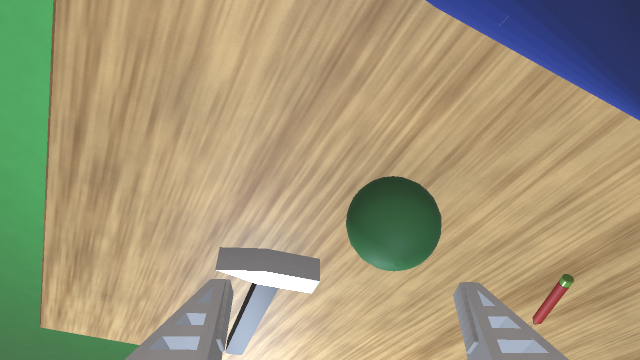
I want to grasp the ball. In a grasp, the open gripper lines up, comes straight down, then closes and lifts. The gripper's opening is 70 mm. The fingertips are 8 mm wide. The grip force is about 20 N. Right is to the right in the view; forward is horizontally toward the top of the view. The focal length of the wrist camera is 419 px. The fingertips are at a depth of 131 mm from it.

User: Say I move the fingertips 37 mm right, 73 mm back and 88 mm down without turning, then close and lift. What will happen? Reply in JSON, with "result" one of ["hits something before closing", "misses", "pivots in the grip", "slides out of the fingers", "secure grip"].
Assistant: {"result": "slides out of the fingers"}

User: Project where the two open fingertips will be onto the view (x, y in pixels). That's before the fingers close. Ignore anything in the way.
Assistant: (337, 214) and (457, 216)

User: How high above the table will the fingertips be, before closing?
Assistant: 39 mm

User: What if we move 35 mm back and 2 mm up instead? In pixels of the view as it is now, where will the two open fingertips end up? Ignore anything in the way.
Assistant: (245, 339) and (435, 341)

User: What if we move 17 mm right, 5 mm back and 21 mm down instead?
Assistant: (291, 240) and (487, 243)

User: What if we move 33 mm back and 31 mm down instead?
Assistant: (254, 259) and (421, 261)

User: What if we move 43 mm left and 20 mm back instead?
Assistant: (115, 314) and (317, 316)

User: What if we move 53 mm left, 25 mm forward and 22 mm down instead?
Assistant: (58, 178) and (287, 182)

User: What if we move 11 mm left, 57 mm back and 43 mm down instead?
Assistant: (239, 265) and (384, 267)

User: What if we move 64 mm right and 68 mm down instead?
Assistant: (407, 142) and (571, 144)
